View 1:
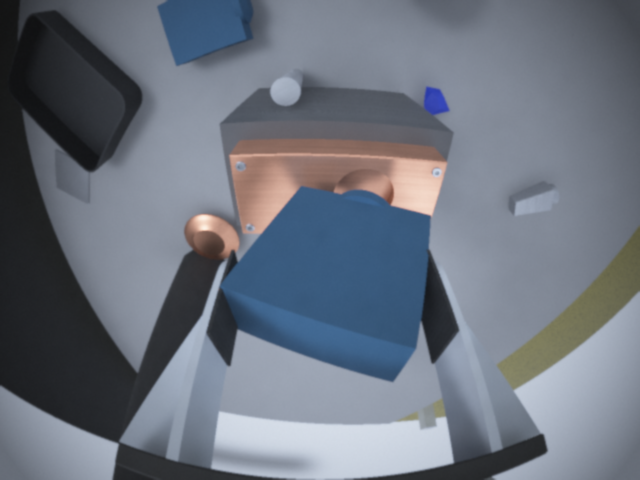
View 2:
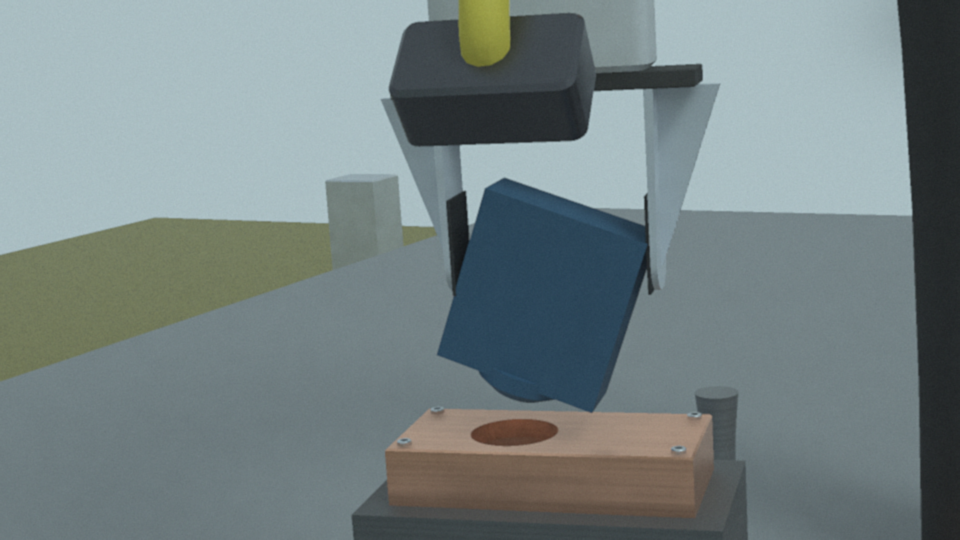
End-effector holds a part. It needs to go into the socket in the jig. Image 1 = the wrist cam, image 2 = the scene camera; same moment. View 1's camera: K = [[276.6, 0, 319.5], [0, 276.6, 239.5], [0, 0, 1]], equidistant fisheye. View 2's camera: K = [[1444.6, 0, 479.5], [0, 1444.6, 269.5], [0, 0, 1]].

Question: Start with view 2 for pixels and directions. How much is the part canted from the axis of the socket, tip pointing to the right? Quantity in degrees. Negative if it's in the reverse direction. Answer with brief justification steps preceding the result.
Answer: Tip at [517, 391]
50 mm back along its center line: [557, 261]
If it were straight, that would be at [508, 253]
The difference has a component of 47.8 px to the right
At about 2.88 px/mm, that's 47.8 / 2.88 = 16.6 mm
Its rear end leans asin(16.6 / 50) = 19° that way, so its tip points to the left
Answer: -19

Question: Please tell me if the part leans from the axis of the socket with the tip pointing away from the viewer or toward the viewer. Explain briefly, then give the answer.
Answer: If it were straight, the part would be seen about 74° from end-on
It's seen about 69° from end-on
Its rear end leans 74 - 69 = 5° toward the viewer, so its tip points away from the viewer
Answer: Away

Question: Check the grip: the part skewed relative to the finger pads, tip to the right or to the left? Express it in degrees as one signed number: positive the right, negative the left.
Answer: -20
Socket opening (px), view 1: [364, 196]
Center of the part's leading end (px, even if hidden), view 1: [364, 214]
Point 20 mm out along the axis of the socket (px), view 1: [369, 219]
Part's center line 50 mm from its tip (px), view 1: [330, 294]
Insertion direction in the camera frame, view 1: [0.00, -0.66, 0.75]
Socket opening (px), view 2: [514, 432]
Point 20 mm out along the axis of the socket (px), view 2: [511, 378]
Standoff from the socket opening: 14.8 mm
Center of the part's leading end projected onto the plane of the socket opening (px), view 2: [519, 431]
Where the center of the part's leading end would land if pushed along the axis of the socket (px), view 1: [360, 197]

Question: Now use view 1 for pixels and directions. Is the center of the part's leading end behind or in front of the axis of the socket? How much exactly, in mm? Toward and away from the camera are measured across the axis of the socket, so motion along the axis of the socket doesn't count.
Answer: Behind, 0.2 mm
